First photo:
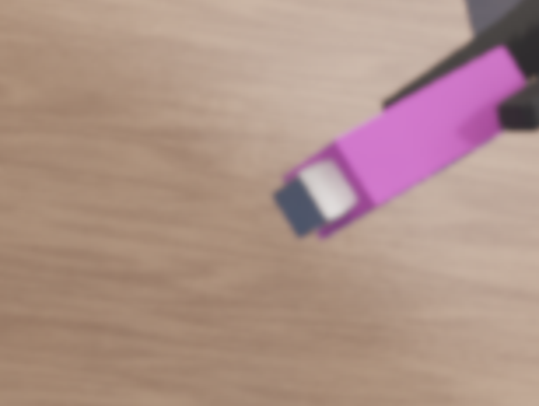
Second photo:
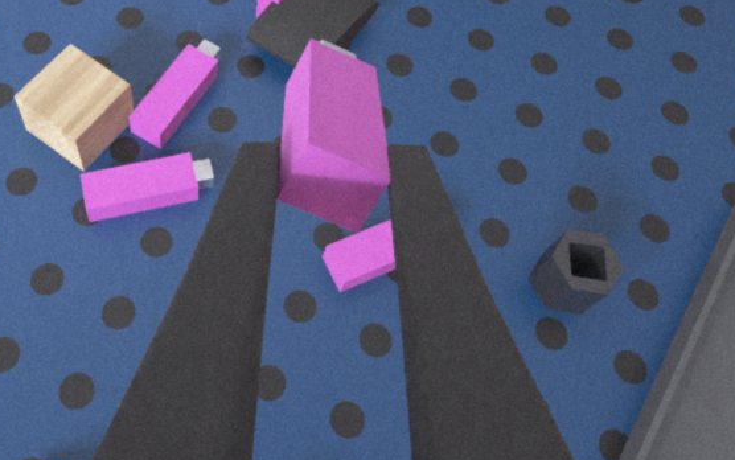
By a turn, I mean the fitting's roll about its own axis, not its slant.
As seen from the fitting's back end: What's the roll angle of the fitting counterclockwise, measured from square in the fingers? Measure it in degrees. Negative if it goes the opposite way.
-26
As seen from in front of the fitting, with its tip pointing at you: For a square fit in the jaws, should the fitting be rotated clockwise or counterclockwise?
Clockwise
